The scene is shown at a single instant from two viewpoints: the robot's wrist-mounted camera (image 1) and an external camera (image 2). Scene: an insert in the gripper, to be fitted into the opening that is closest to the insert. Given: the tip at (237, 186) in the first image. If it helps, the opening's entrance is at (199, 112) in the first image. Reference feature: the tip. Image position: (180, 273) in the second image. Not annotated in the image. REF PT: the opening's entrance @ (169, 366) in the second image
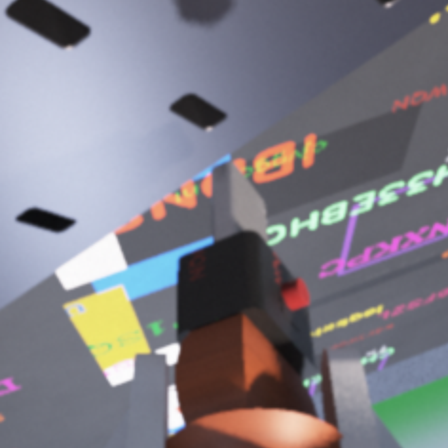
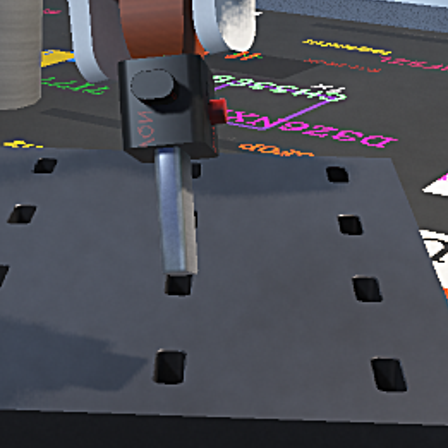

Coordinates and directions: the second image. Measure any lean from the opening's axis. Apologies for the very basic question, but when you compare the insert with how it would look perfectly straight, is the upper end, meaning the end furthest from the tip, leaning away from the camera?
Yes
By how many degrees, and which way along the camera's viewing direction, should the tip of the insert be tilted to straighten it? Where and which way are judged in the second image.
24° away from the camera
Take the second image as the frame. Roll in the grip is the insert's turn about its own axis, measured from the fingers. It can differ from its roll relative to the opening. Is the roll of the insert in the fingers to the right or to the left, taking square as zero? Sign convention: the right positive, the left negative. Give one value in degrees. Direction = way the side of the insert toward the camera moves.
29
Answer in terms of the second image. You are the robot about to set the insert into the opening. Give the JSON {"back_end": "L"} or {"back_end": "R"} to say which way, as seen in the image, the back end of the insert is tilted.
{"back_end": "L"}
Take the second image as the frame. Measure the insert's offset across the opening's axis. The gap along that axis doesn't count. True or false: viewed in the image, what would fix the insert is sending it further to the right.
False
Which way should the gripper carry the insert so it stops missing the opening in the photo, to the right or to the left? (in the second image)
It should carry it to the left.
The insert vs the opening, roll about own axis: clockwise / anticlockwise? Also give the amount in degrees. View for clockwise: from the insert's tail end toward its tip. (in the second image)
clockwise, 7°
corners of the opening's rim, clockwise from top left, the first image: (166, 108), (189, 91), (229, 116), (207, 131)
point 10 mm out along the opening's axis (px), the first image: (218, 158)
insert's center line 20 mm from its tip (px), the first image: (243, 278)
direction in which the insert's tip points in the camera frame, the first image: [-0.03, -0.75, 0.66]
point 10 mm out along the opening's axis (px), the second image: (170, 313)
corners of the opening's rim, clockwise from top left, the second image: (157, 349), (185, 350), (182, 384), (153, 382)
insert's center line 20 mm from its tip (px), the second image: (172, 154)
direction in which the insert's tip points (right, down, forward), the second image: [0.07, 1.00, 0.05]
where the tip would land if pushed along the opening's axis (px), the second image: (178, 364)
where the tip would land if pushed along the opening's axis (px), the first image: (203, 106)
